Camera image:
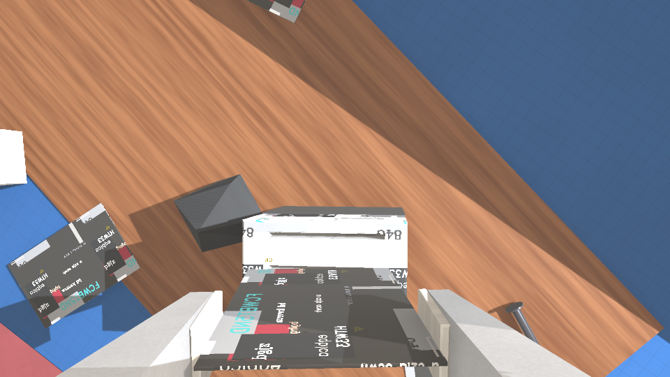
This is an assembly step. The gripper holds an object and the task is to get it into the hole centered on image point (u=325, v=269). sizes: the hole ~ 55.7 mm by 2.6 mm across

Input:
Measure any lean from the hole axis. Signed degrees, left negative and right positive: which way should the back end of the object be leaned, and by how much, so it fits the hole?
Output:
-8°

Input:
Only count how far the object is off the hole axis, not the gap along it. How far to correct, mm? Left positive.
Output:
2.7 mm

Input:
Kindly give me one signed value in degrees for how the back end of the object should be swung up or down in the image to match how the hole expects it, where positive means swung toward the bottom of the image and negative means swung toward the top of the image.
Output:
-3°

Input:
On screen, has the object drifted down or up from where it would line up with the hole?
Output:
Up
